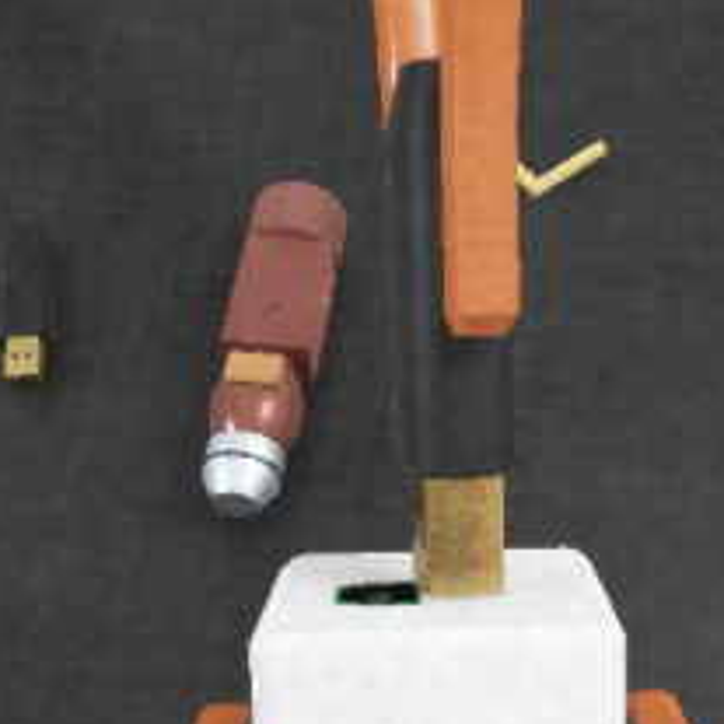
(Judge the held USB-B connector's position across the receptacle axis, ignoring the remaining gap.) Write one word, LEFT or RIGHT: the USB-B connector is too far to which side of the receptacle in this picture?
RIGHT
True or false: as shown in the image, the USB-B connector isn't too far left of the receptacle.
True
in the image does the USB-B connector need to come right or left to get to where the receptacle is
left
